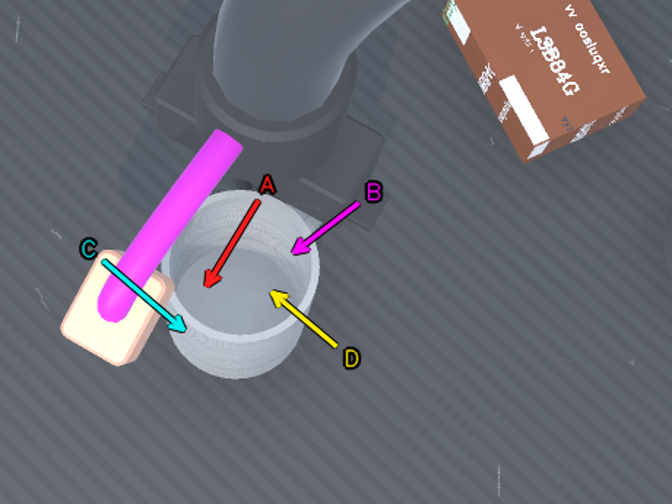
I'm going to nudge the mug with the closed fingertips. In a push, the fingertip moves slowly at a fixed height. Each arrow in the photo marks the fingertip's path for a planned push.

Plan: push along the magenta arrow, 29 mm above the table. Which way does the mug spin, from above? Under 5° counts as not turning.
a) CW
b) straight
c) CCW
b
